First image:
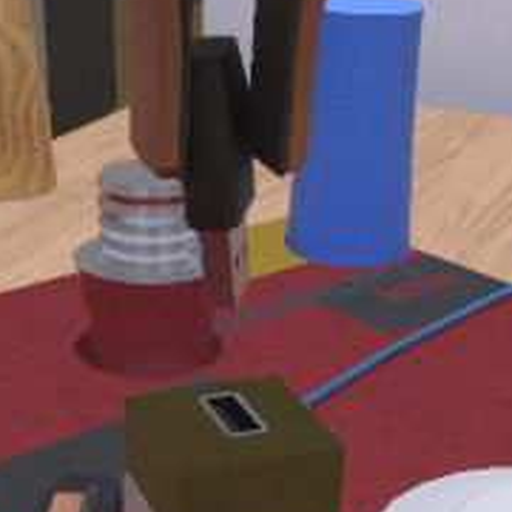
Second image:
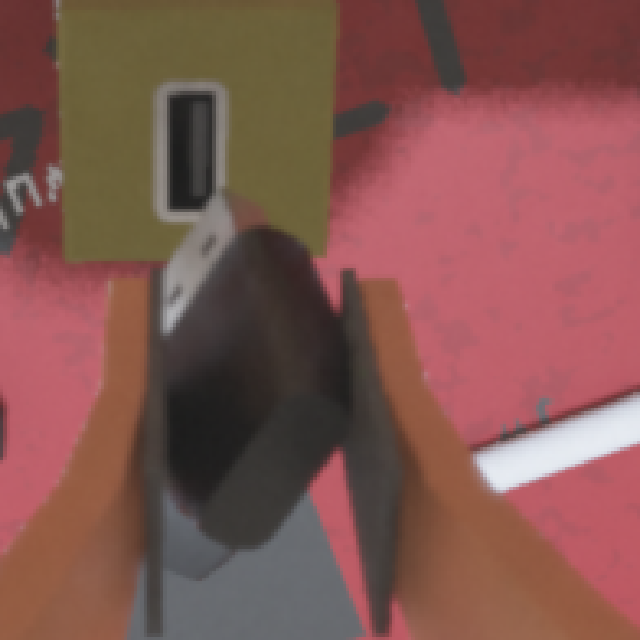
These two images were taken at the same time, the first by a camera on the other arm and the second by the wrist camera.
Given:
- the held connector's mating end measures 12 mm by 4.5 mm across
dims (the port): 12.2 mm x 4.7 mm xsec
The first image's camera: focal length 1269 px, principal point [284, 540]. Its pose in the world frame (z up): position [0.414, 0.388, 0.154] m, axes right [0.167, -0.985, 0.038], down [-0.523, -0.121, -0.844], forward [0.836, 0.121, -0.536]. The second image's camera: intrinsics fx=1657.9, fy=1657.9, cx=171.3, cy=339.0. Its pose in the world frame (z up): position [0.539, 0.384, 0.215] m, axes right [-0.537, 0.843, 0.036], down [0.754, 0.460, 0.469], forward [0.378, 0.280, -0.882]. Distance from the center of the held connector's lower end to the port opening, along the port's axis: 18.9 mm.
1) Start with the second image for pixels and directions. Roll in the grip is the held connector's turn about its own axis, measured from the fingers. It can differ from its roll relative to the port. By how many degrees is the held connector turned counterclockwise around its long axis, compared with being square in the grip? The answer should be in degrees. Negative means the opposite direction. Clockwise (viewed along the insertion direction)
-32
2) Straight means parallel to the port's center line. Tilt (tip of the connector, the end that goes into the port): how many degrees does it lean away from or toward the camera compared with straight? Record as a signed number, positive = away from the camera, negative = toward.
-2°
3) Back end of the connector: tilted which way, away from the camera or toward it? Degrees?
Away from the camera, 2°
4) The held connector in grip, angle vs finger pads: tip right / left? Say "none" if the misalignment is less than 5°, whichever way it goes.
left
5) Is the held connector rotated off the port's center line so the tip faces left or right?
left
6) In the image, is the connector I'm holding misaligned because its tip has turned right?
No
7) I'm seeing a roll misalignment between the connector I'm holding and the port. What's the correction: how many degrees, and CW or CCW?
31° CCW
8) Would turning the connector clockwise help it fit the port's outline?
No.
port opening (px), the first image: [232, 413]
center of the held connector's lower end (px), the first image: [228, 292]
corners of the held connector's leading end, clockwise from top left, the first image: [221, 277], [250, 277], [236, 309], [205, 309]
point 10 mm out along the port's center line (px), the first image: [233, 353]
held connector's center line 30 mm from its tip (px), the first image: [211, 78]
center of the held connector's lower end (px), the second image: [205, 251]
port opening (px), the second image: [190, 153]
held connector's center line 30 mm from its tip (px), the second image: [264, 441]
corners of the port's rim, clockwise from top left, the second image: [165, 92], [216, 91], [214, 211], [165, 212]
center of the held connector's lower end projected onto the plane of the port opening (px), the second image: [194, 168]
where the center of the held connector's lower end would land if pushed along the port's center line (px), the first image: [226, 409]
